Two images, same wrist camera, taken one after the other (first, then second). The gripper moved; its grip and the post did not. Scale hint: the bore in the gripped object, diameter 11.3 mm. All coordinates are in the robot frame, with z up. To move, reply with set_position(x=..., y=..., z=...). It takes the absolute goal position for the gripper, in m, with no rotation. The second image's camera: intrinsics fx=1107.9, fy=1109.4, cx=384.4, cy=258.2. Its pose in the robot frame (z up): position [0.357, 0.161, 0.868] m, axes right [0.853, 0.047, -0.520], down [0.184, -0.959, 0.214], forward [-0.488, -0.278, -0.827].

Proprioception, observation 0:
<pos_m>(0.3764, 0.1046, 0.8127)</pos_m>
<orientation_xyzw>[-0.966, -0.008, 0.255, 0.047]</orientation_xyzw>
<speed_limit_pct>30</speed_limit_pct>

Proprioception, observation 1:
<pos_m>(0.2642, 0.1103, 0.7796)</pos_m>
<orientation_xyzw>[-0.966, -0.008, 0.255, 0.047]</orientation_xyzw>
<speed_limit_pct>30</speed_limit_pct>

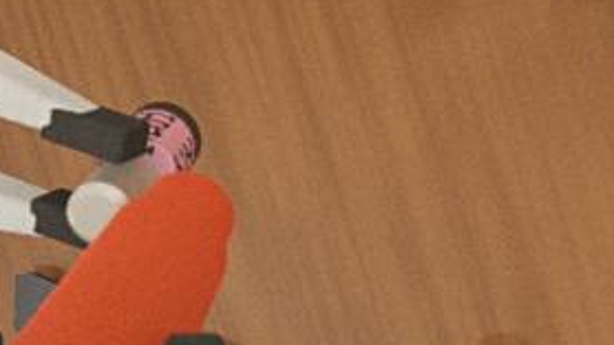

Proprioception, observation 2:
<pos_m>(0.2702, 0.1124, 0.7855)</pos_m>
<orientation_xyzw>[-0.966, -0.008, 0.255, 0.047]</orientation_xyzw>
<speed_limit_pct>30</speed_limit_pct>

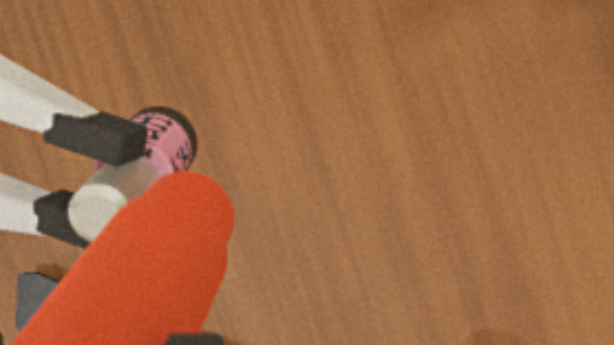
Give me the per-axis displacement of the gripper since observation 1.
(0.0060, 0.0021, 0.0059)

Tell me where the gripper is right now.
(0.2702, 0.1124, 0.7855)
